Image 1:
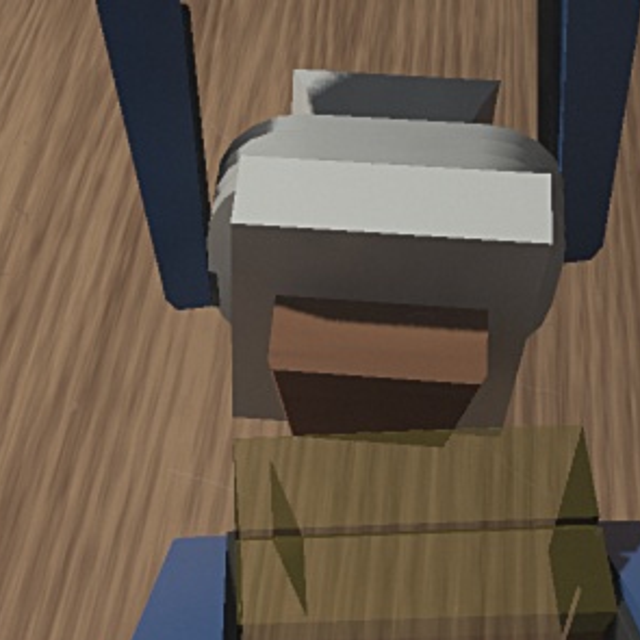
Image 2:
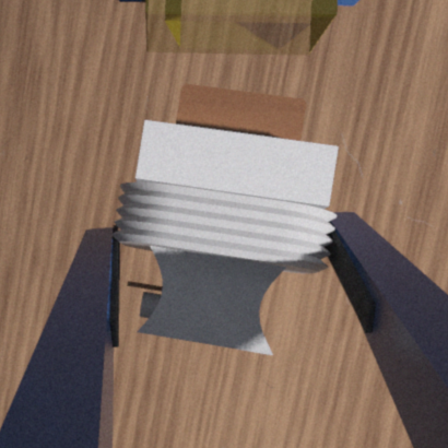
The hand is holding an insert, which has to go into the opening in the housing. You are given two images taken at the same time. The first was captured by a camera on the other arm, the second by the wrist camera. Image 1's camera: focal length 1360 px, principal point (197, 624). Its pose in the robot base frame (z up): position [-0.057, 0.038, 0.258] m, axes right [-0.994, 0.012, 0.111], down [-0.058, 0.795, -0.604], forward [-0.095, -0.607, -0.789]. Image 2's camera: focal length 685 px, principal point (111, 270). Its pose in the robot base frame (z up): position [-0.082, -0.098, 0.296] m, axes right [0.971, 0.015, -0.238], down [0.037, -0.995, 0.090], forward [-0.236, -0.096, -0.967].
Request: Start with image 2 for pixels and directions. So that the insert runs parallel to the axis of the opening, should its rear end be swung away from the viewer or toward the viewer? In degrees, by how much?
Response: Away, 2°

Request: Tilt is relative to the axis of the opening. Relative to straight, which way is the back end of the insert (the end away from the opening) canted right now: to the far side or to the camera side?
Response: Camera side

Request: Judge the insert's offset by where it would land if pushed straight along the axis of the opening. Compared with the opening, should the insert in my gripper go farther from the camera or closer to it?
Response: It should go closer to the camera.

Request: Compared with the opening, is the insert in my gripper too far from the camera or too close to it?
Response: It's too far from the camera.

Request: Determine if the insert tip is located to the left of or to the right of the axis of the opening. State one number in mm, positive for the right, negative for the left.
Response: 2

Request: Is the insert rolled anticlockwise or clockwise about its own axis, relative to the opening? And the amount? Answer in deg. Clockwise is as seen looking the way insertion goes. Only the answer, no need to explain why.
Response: Anticlockwise, 2°

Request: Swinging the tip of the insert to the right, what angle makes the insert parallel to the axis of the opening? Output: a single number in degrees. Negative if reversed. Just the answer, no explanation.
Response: -7

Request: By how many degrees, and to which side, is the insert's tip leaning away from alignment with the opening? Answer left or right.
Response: 7 degrees, right
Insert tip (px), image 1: (371, 410)
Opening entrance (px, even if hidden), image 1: (399, 495)
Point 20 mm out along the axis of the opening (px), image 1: (386, 357)
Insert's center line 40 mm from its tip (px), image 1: (388, 168)
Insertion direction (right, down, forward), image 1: [0.00, 0.86, -0.52]
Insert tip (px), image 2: (241, 99)
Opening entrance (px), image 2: (233, 36)
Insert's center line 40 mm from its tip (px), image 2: (210, 293)
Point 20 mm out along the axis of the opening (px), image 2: (229, 134)
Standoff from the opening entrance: 13 mm
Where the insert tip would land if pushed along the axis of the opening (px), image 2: (243, 37)
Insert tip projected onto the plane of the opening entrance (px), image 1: (379, 499)
